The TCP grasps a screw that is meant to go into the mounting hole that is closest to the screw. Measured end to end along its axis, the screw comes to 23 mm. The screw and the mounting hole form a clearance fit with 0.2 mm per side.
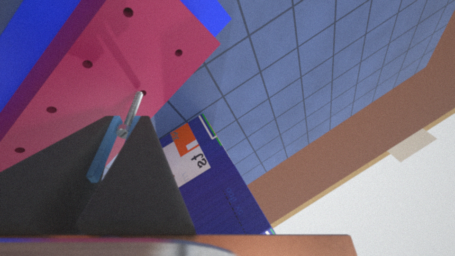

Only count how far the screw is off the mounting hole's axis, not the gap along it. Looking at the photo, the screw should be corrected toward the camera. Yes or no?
No
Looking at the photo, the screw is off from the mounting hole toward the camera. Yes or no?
Yes
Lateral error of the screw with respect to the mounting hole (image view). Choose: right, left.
Left
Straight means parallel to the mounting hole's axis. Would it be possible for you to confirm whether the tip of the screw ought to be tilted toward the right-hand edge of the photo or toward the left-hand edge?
It ought to be tilted toward the left-hand edge.
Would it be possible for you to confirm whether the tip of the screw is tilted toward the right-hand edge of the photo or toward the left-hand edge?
It is tilted toward the right-hand edge.
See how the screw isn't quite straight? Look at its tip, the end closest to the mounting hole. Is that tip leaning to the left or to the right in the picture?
Right
